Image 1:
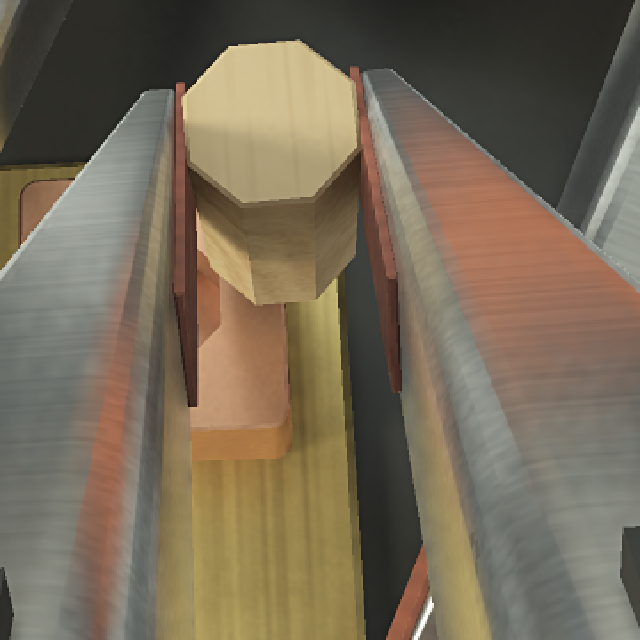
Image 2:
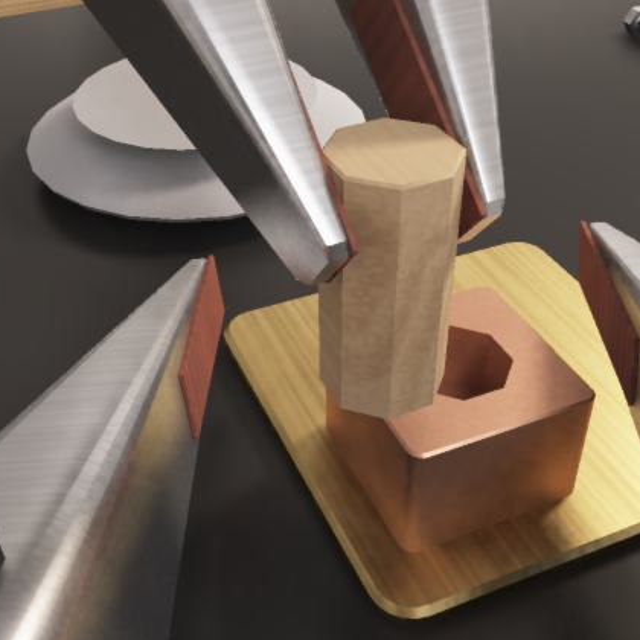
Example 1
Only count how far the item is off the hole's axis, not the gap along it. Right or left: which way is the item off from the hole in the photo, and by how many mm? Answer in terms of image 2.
Left, 9.9 mm

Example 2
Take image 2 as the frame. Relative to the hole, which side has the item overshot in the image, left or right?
Left

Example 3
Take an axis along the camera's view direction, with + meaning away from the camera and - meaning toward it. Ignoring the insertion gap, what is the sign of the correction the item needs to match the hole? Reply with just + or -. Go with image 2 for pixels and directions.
+
